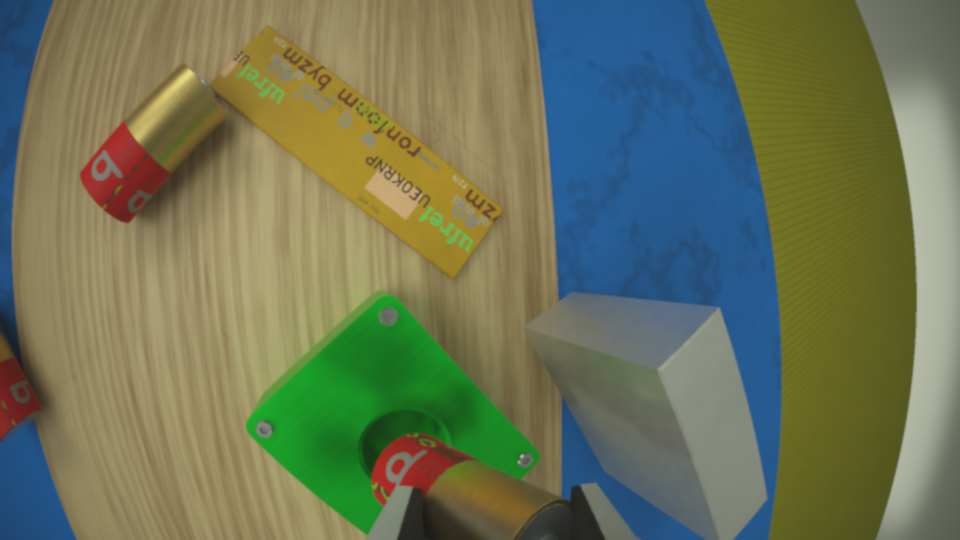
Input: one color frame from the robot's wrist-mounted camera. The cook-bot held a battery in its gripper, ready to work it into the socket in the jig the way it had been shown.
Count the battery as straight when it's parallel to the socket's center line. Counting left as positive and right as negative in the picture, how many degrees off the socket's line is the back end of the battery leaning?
-23°
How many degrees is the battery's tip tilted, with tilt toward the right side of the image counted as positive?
-23°
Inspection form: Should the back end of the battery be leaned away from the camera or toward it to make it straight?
The back end should be leaned 7° toward the camera.
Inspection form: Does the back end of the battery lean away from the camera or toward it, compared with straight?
The back end leans 7° away from the camera.
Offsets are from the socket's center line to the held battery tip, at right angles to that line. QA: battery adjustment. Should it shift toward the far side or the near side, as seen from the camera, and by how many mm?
Near side, 4.2 mm
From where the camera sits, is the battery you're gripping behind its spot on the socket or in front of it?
Behind
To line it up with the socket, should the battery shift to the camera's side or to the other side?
the camera's side
